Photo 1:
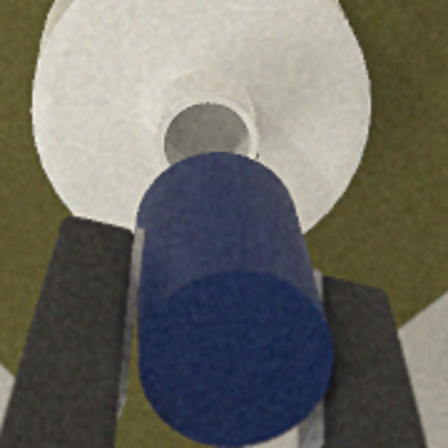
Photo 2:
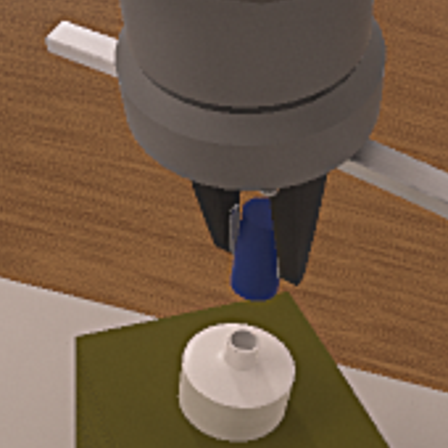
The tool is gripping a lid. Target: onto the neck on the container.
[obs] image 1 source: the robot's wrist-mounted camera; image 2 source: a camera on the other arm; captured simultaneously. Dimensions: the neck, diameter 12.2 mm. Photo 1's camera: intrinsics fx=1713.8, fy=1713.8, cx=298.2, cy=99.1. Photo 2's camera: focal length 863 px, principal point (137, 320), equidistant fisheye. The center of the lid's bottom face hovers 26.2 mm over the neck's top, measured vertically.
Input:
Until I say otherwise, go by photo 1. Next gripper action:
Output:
It's lined up and straight, so guide it straight on.
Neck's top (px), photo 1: (207, 144)
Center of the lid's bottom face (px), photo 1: (216, 227)
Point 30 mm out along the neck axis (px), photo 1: (221, 242)
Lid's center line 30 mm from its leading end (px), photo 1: (236, 359)
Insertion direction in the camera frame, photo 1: [-0.09, -0.30, 0.95]
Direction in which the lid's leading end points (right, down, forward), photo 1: [-0.10, -0.29, 0.95]
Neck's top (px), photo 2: (244, 340)
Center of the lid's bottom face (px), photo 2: (254, 284)
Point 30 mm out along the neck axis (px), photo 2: (256, 276)
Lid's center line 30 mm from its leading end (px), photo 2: (268, 213)
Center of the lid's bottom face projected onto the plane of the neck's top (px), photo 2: (243, 339)
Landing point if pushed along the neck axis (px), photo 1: (205, 143)
